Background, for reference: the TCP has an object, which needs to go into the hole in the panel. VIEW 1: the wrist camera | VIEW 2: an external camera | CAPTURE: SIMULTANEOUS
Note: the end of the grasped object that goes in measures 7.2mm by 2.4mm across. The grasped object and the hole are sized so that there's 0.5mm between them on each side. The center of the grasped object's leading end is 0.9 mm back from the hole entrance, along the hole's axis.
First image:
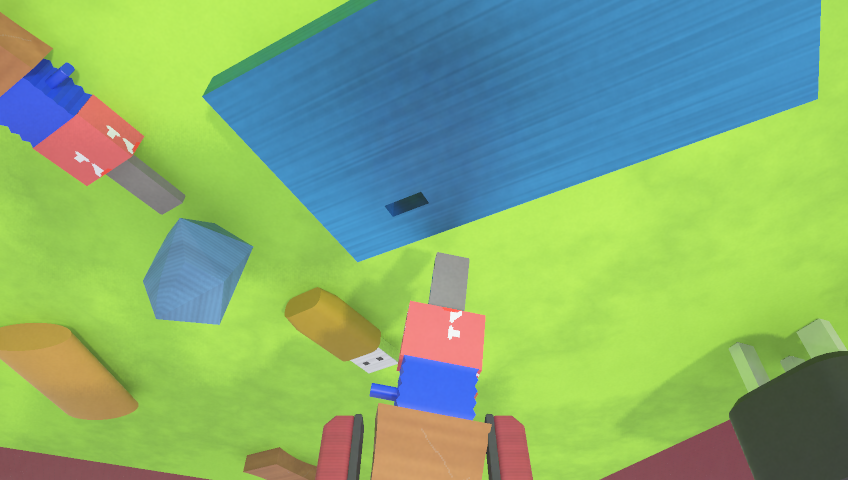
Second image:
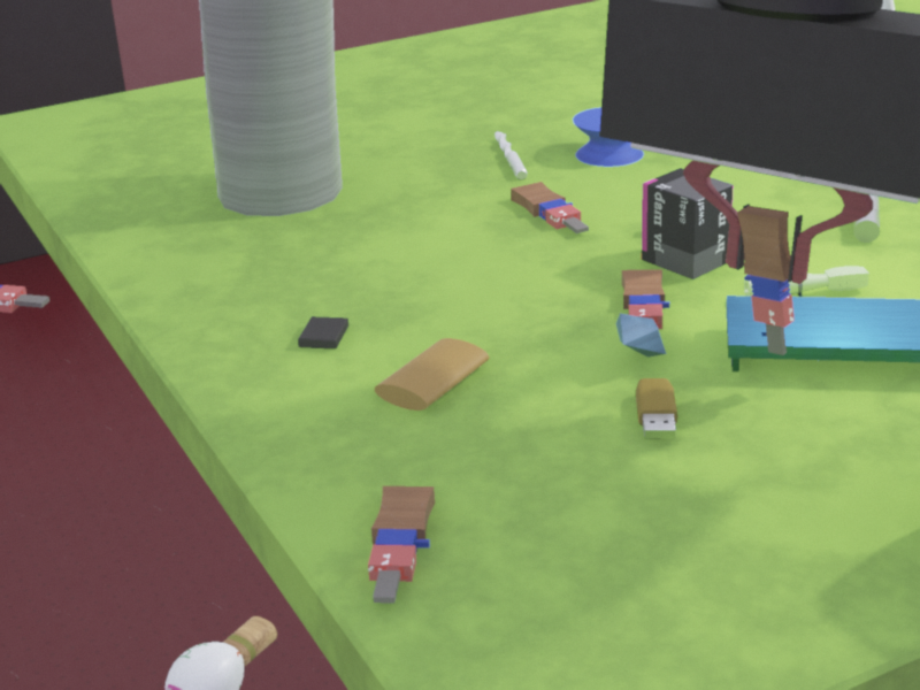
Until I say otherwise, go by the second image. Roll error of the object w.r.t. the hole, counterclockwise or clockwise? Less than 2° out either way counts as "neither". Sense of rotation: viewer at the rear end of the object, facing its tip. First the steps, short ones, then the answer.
Across its tip, its midline runs from (770, 350) to (784, 354)
Matched to the hole, that would run from (768, 353) to (786, 351)
So it's rolled about 36° clockwise
So: clockwise
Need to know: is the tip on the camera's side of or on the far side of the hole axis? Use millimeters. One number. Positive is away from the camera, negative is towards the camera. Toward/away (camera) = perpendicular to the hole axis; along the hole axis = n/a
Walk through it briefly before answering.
The second image: tip at (777, 352), hole at (771, 334)
The first image: tip at (452, 258), hole at (406, 204)
Let g be the gap along the axis, d the offset away from the second image's camera, and s the offset to the right in the second image
s ≈ 2.8 mm
In the second image it looks -7.2 mm out along the axis: 0.89 g + 0.46 d = -7.2
In the first image it looks 11.1 mm out along the axis: 0.68 g - 0.65 d - 0.32 s = 11.1
Solving: g = 0.9 mm, d = -17.5 mm
So: -17.5
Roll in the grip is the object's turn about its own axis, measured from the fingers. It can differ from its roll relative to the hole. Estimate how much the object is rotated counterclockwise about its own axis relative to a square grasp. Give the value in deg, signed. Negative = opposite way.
-8
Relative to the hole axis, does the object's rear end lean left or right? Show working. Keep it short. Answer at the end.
Tip at (777, 352)
50 mm back along its center line: (765, 241)
If it were straight, that would be at (784, 240)
The difference has a component of 18.4 px left
At about 2.59 px/mm, that's 18.4 / 2.59 = 7.1 mm
Its rear end leans asin(7.1 / 50) = 8° that way, so its tip points right
So: left
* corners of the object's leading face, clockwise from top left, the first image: (436, 251), (469, 258), (467, 264), (435, 258)
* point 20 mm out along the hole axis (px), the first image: (403, 285)
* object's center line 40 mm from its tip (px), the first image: (428, 446)
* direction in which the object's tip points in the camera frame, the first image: [0.13, -0.76, 0.63]
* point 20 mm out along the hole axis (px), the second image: (774, 291)
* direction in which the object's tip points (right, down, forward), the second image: [0.19, 0.88, 0.44]
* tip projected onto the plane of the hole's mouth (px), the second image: (777, 354)
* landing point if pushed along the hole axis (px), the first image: (452, 254)
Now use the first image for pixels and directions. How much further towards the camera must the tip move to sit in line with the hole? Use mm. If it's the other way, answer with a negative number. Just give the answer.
15.0
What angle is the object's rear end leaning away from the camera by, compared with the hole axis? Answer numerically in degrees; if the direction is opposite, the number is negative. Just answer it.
3
